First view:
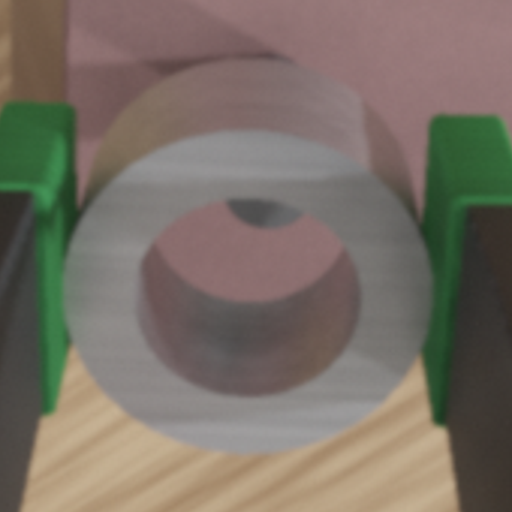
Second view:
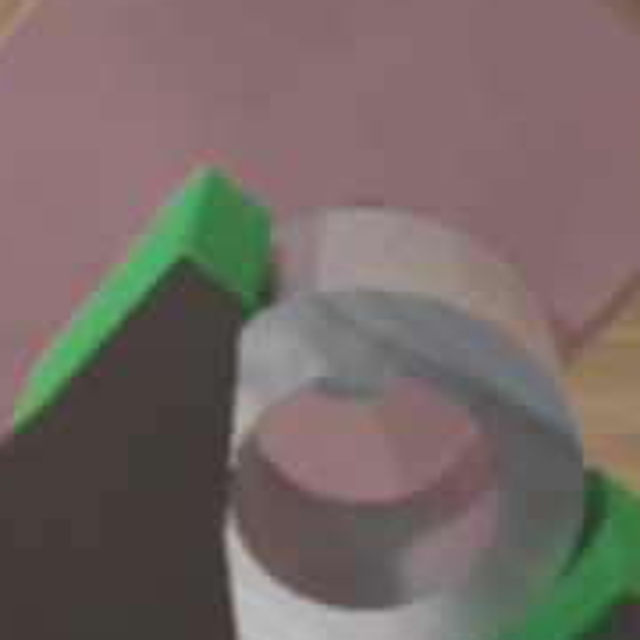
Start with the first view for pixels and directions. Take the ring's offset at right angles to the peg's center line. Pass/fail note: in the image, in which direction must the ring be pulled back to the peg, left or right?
Right
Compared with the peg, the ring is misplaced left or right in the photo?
Left
